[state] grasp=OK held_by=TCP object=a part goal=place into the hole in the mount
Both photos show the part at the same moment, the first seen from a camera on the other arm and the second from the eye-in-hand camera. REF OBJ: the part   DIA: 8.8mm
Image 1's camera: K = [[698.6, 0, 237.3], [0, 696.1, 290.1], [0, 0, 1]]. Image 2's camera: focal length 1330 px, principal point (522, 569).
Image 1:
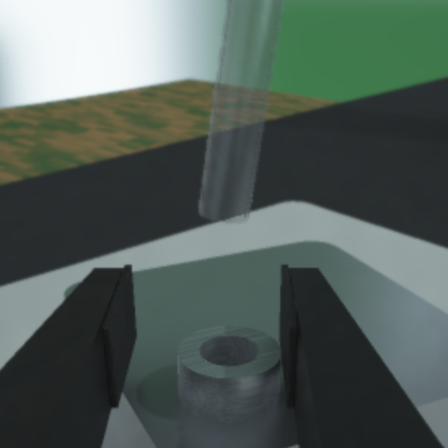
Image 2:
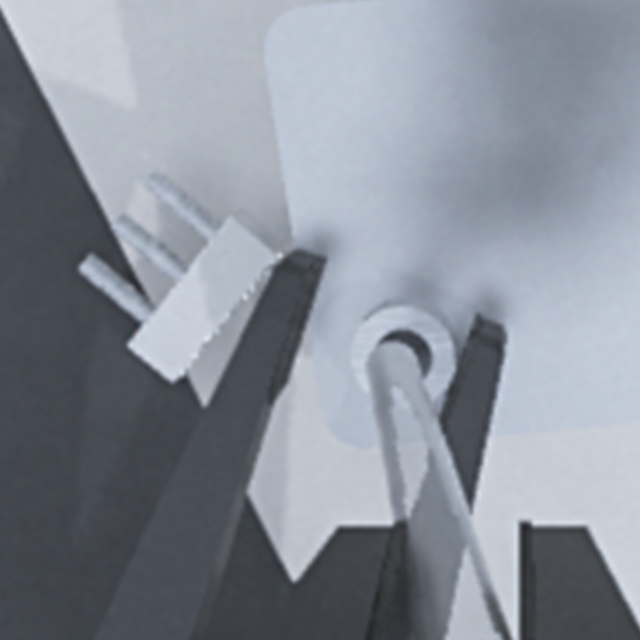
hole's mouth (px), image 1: (229, 350)
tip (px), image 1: (223, 215)
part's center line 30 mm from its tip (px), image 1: (250, 34)
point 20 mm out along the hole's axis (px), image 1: (230, 250)
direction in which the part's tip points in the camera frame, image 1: [-0.15, 0.92, 0.37]
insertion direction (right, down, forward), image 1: [-0.01, 0.90, 0.43]
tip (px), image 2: (391, 368)
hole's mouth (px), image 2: (403, 358)
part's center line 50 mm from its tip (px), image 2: (415, 457)
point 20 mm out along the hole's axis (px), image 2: (393, 386)
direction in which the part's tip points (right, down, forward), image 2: [-0.15, -0.37, 0.92]
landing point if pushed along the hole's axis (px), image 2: (404, 334)
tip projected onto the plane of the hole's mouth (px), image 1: (223, 338)
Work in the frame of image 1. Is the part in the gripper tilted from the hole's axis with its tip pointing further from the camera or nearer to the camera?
nearer
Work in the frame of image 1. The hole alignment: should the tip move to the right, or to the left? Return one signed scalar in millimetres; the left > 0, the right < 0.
-1
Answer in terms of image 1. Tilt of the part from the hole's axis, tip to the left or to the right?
left
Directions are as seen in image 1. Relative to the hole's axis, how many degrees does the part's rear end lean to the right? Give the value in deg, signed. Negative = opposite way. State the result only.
8.0
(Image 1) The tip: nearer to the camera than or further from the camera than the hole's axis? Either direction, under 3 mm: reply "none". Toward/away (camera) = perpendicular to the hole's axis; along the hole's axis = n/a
further
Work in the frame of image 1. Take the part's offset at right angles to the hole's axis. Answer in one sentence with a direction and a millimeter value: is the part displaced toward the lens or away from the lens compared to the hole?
It is displaced 4 mm away from the lens.
